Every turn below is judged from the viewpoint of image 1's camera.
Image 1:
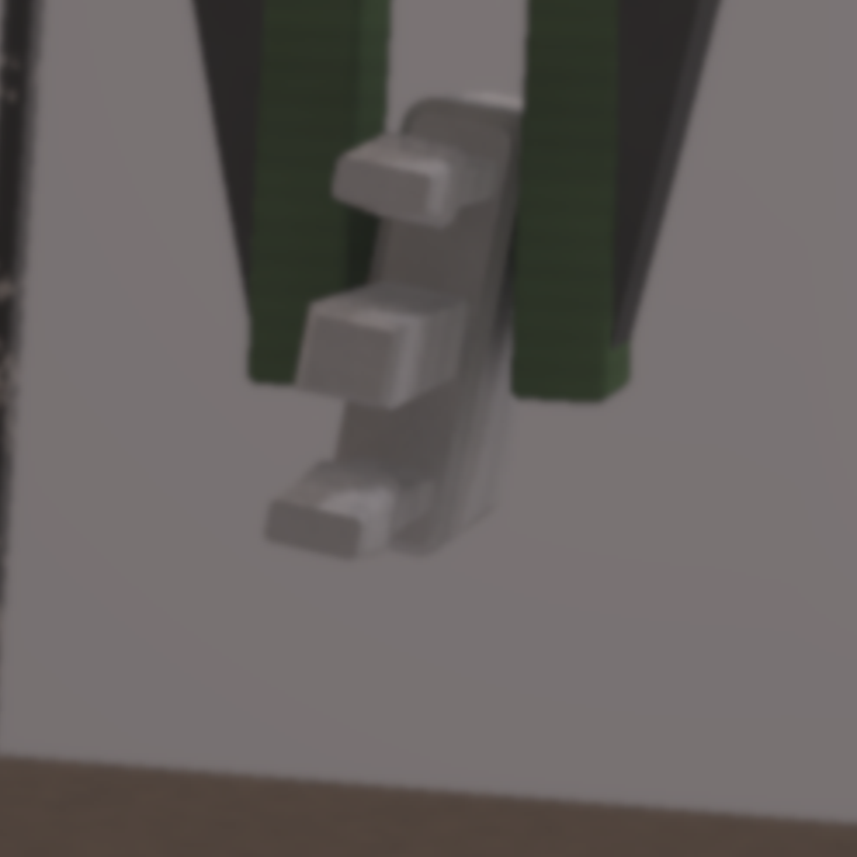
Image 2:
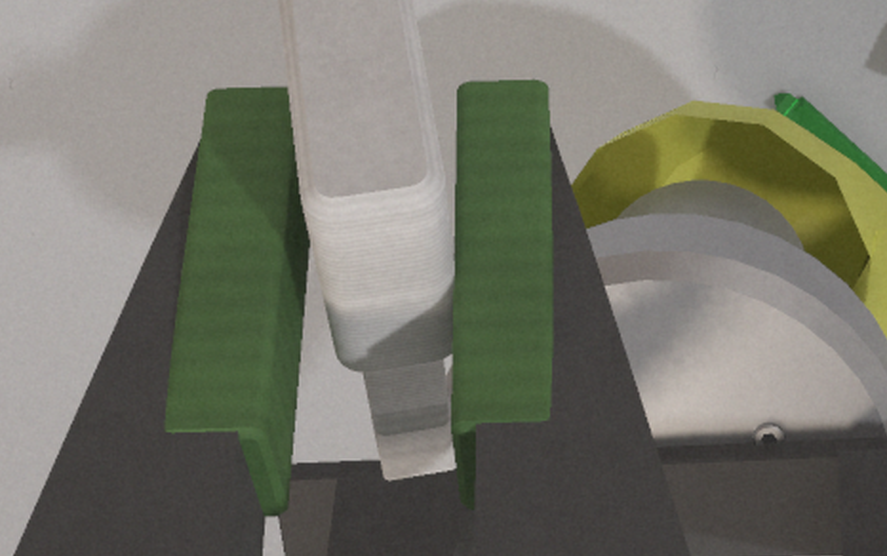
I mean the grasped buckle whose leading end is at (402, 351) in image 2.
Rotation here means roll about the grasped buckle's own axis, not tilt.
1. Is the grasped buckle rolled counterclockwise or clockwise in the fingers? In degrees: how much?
clockwise, 9°
